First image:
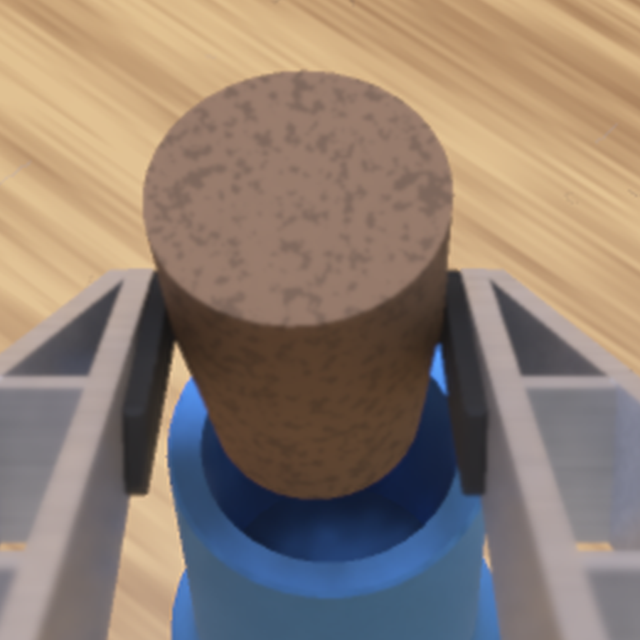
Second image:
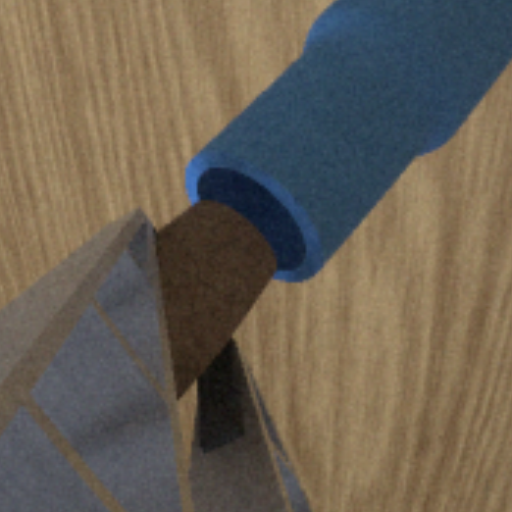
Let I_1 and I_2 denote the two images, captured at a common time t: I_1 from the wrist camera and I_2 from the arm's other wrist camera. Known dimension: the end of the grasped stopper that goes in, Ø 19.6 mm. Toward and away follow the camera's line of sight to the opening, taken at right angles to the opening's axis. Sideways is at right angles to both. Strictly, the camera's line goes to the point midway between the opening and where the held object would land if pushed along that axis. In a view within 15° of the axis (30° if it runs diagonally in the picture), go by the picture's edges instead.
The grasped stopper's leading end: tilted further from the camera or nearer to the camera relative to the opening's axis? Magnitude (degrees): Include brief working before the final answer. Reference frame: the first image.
If it were straight, the grasped stopper would be seen about 28° from end-on
It's seen about 30° from end-on
Its rear end leans 30 - 28 = 2° further from the camera, so its leading end points nearer to the camera
=> Nearer, 2°
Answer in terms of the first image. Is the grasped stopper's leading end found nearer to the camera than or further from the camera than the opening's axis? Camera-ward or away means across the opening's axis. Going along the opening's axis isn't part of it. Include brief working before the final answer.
The first image: leading end at (317, 406), opening at (329, 443)
The second image: leading end at (233, 240), opening at (250, 220)
Let g be the gap along the axis, d the offset away from the first image's camera, and s the offset to the right in the first image
s ≈ -0.9 mm
In the first image it looks 2.9 mm out along the axis: 0.46 g + 0.89 d + 0.01 s = 2.9
In the second image it looks 3.9 mm out along the axis: 0.87 g + 0.46 d - 0.17 s = 3.9
Solving: g = 3.5 mm, d = 1.4 mm
=> Further
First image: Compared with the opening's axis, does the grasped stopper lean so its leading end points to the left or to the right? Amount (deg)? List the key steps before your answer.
Leading end at (317, 406)
20 mm back along its center line: (304, 265)
If it were straight, that would be at (310, 272)
The difference has a component of 6.6 px to the left
At about 14.27 px/mm, that's 6.6 / 14.27 = 0.5 mm
Its rear end leans asin(0.5 / 20) = 1° that way, so its leading end points to the right
=> Right, 1°
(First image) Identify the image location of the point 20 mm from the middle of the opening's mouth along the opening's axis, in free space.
(325, 315)
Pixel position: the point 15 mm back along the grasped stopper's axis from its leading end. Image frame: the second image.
(168, 307)
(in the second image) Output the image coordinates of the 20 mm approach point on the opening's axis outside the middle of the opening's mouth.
(163, 307)
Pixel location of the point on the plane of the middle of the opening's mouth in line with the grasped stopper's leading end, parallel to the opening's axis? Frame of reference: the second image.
(247, 226)
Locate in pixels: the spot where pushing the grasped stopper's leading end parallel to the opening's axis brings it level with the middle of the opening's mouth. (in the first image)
(318, 427)
